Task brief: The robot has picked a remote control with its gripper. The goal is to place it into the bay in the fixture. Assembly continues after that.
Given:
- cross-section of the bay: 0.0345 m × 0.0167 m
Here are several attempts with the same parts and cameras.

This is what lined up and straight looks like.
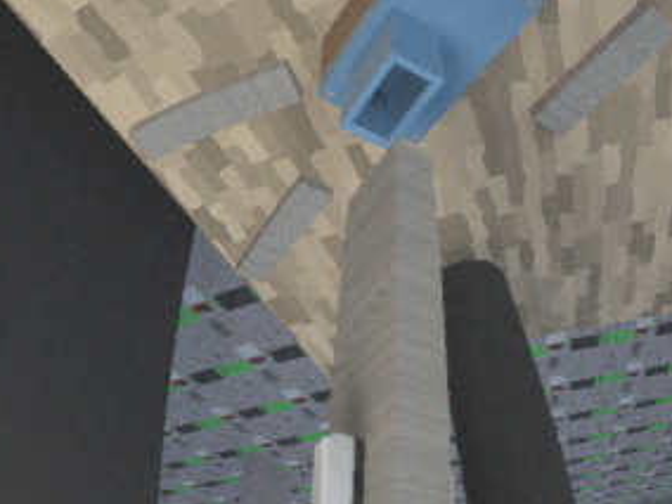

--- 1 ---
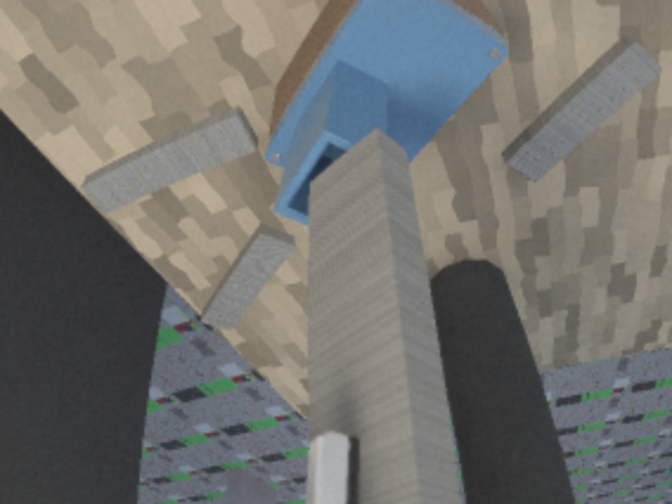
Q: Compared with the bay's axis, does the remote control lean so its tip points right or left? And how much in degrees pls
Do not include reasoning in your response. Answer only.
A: left, 5 deg

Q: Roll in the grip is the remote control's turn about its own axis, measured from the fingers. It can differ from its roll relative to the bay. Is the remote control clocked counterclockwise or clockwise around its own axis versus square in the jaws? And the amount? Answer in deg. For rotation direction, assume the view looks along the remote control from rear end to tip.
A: clockwise, 15 deg

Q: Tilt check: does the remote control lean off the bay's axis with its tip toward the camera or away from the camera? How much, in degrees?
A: toward, 3 deg
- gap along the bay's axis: 12 mm

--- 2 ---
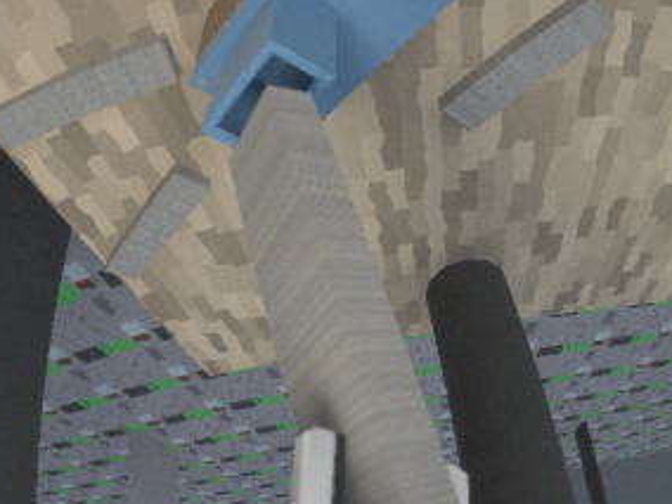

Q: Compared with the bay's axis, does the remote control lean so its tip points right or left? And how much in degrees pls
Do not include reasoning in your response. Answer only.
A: left, 16 deg

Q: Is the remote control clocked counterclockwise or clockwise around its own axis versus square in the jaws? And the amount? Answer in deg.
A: clockwise, 1 deg

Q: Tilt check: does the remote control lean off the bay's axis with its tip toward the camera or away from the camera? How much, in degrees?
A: toward, 7 deg
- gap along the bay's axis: 18 mm

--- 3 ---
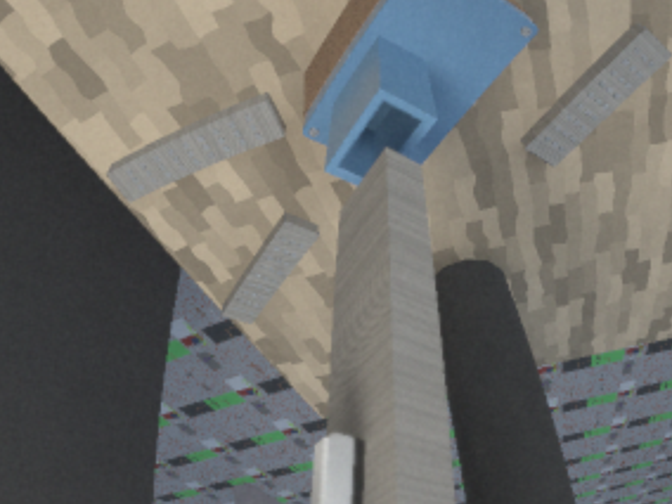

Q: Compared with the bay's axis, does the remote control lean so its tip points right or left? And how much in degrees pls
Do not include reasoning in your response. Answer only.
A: 0 deg

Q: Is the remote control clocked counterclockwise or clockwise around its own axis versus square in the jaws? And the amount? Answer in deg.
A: 0 deg

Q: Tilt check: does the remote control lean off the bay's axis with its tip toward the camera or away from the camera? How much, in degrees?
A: 0 deg
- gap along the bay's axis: 30 mm

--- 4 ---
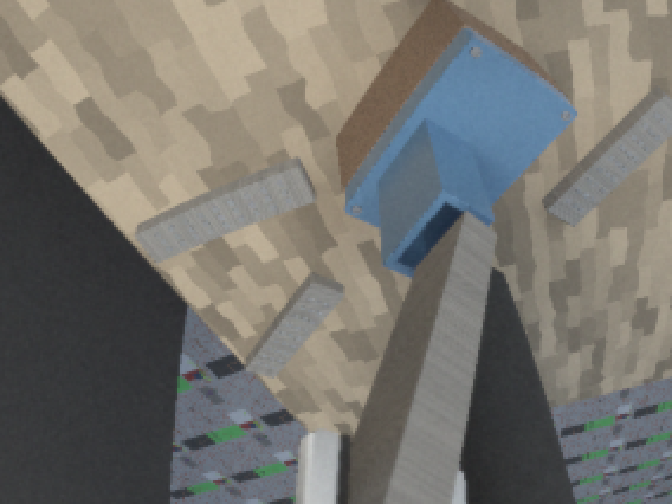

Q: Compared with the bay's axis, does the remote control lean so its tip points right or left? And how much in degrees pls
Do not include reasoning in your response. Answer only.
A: right, 13 deg

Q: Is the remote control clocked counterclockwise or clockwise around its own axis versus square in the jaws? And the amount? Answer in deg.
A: 0 deg

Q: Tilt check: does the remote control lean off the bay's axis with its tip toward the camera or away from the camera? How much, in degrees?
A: away, 13 deg
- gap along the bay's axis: 14 mm

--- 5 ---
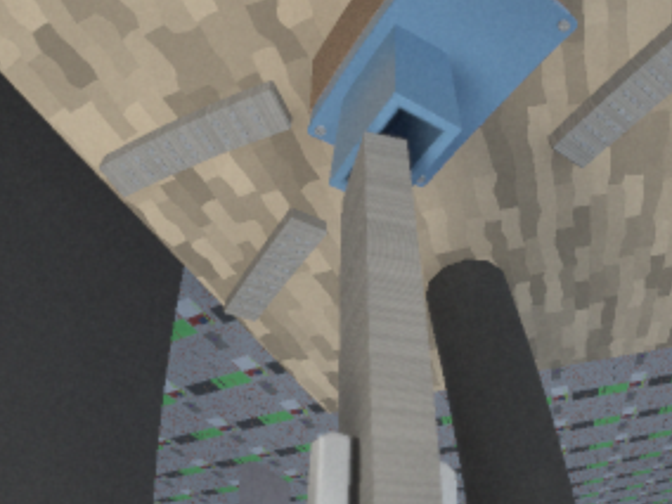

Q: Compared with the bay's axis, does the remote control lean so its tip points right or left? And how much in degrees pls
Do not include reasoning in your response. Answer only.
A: left, 3 deg

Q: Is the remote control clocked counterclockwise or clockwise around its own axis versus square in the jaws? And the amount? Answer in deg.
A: counterclockwise, 15 deg

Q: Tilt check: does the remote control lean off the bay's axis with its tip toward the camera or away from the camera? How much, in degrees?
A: toward, 2 deg
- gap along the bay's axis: 1 mm

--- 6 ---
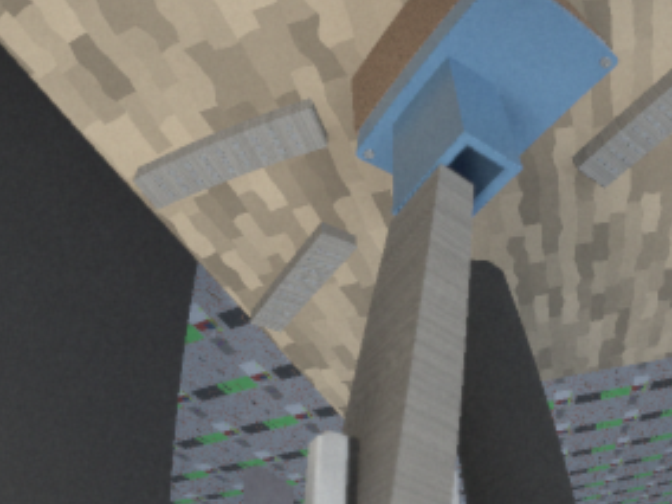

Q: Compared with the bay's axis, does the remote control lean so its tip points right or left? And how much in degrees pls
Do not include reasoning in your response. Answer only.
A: right, 7 deg

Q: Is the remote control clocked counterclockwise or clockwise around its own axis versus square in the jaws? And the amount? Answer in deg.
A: 0 deg

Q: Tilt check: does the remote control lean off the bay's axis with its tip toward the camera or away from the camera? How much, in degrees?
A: away, 6 deg
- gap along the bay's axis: 2 mm

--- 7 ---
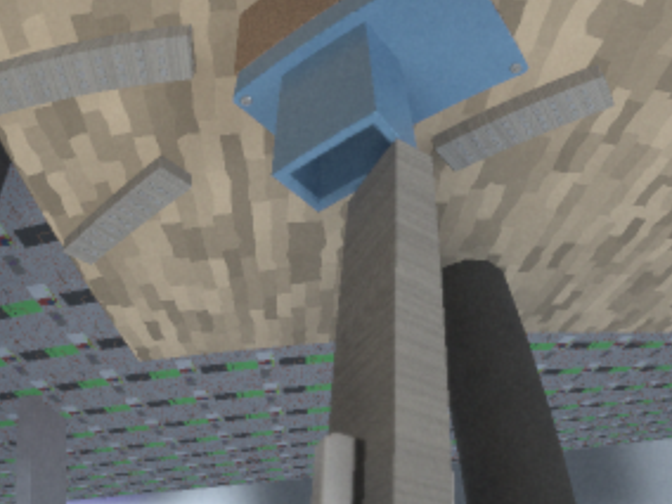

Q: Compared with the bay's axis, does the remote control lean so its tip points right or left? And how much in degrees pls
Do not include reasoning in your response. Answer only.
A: right, 5 deg

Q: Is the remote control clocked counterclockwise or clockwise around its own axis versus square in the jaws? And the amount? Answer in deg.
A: 0 deg

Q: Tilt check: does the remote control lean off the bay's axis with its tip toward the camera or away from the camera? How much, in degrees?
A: away, 7 deg
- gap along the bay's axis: 2 mm
